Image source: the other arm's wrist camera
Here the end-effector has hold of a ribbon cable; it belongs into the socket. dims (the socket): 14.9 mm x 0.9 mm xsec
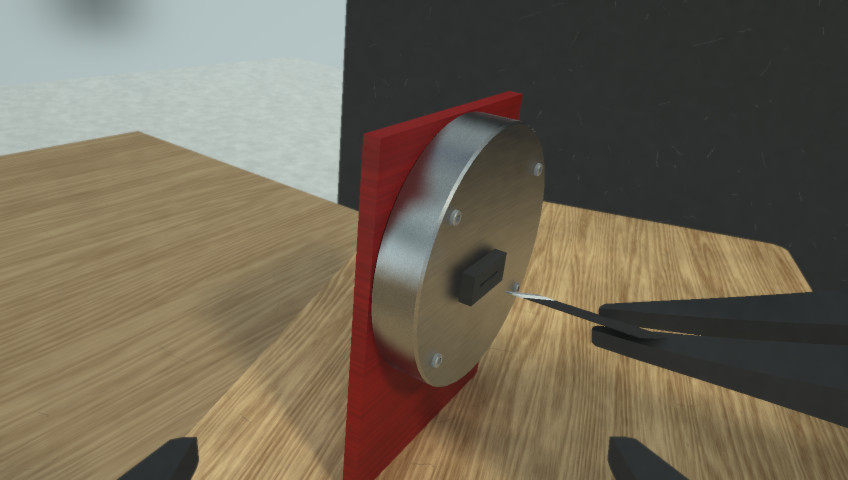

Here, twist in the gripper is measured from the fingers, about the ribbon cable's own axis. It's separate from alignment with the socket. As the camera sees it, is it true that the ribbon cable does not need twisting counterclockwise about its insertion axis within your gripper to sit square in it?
No
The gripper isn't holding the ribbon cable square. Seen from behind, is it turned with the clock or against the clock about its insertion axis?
It's turned with the clock.
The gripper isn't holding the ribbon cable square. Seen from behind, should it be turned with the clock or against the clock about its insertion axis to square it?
It should be turned against the clock.
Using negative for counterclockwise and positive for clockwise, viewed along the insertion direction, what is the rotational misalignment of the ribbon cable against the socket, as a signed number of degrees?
+19°
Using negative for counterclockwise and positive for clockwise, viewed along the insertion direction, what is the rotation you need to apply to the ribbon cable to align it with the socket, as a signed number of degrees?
-19°
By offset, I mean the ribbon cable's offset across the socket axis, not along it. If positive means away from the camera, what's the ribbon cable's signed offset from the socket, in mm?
-3 mm
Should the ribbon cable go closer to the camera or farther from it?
Farther
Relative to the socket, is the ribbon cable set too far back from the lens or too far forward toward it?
Too far forward toward the lens, 3 mm.
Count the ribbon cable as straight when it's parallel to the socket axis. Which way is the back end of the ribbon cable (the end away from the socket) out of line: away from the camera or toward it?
Toward it
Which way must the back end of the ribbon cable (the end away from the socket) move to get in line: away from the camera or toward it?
Away from the camera
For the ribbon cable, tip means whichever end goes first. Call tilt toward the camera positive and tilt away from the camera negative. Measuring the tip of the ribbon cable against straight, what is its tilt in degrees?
-32°
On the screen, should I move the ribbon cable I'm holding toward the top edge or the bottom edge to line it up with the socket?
top
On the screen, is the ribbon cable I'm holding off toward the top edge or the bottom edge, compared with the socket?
bottom
